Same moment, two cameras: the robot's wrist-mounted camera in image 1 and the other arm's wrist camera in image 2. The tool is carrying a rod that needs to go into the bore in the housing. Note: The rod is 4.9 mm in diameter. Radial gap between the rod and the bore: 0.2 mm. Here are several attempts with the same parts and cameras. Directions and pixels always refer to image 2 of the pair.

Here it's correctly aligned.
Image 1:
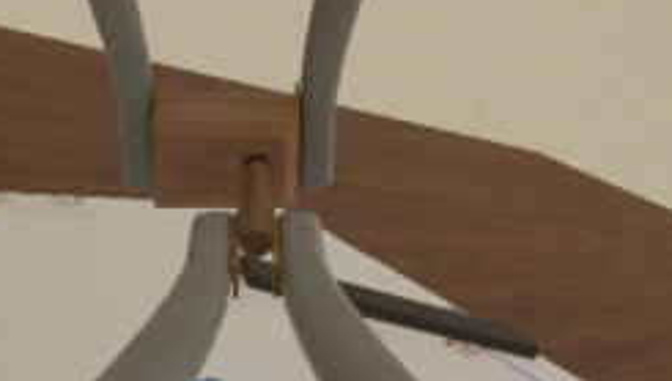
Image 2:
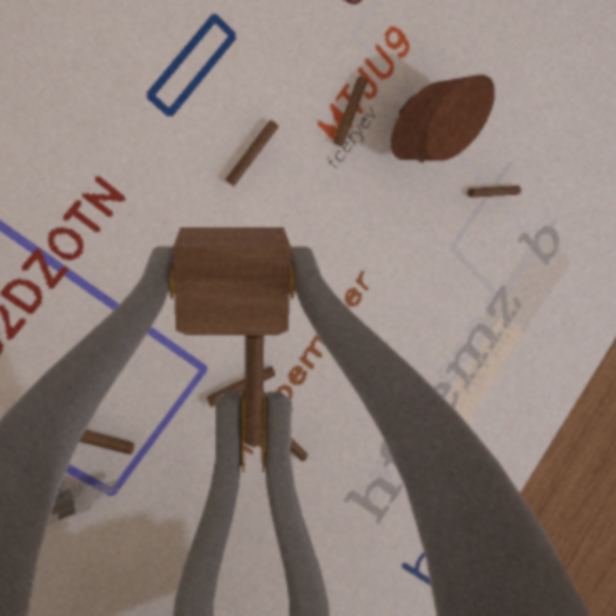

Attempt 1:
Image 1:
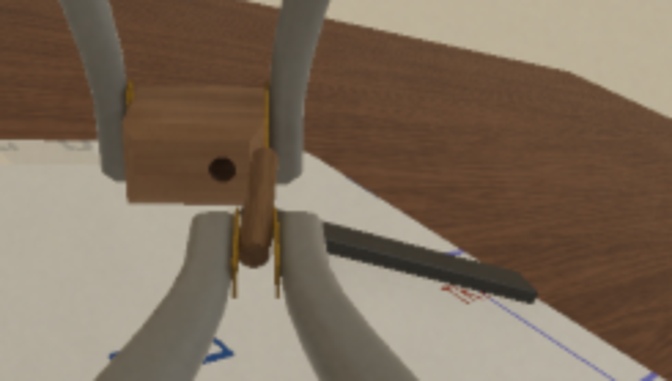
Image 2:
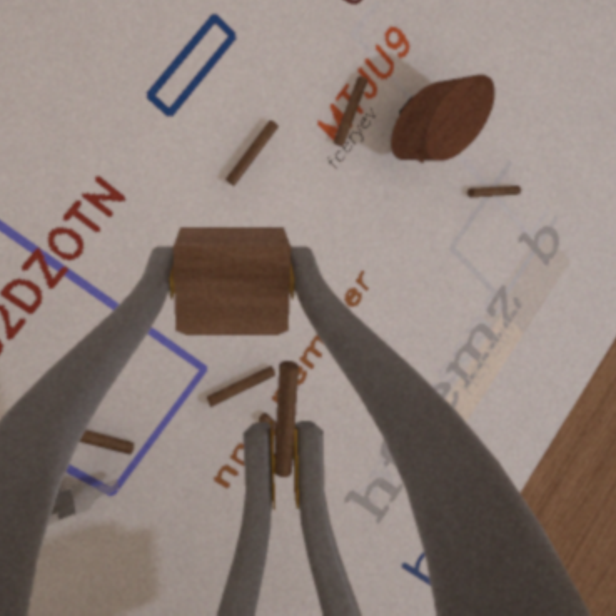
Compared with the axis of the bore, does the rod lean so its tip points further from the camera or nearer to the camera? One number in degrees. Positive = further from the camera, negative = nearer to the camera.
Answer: -2
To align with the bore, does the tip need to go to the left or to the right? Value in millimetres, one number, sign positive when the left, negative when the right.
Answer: 8.6
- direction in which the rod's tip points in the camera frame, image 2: [0.02, -0.96, -0.27]

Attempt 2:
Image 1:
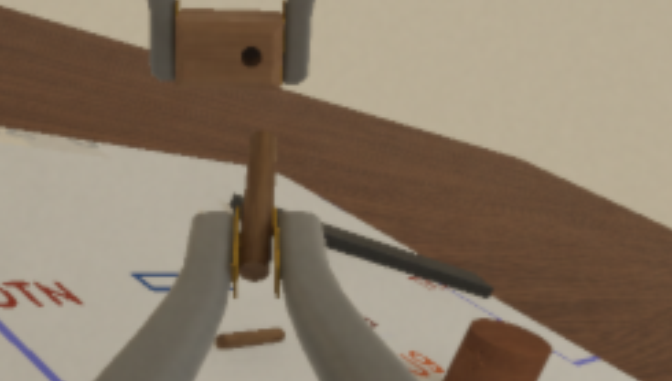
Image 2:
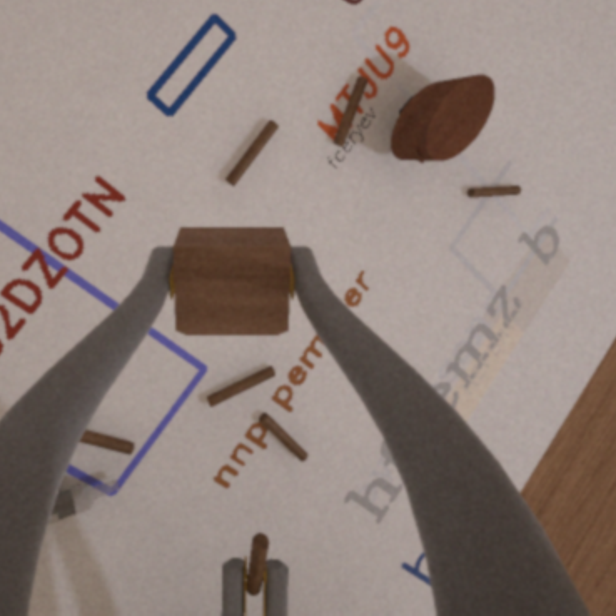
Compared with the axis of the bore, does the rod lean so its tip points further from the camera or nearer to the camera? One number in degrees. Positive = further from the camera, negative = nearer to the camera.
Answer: -22
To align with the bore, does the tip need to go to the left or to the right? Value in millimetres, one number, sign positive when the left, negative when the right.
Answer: 2.3
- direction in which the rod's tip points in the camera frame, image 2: [0.04, -0.82, -0.58]

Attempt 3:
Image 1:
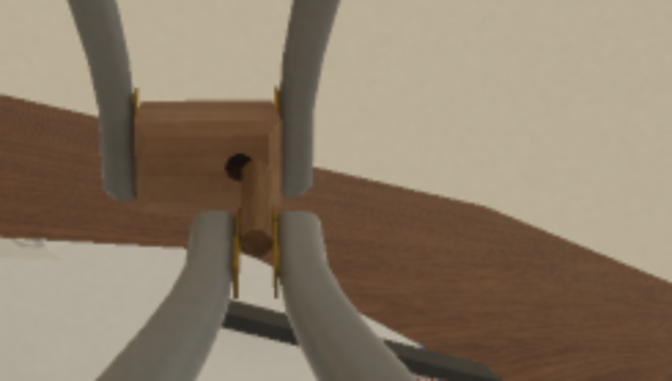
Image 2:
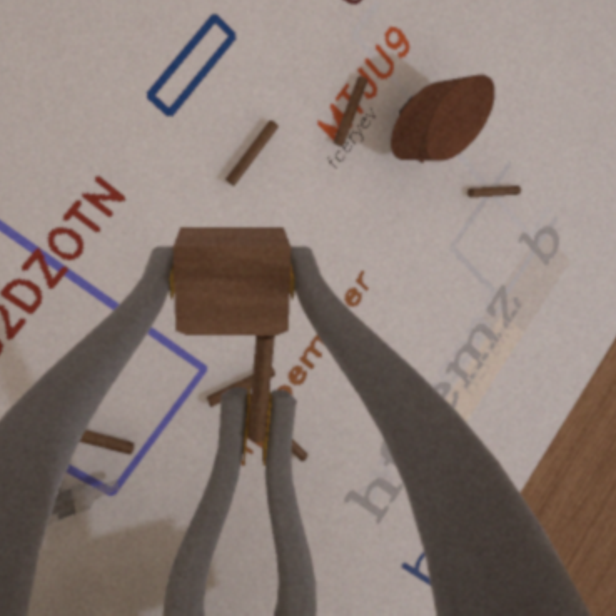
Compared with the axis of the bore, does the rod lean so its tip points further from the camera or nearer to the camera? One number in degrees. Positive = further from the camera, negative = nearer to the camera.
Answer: -4
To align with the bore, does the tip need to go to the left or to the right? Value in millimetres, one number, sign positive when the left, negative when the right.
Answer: 2.7
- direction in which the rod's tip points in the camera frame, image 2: [0.06, -0.95, -0.30]
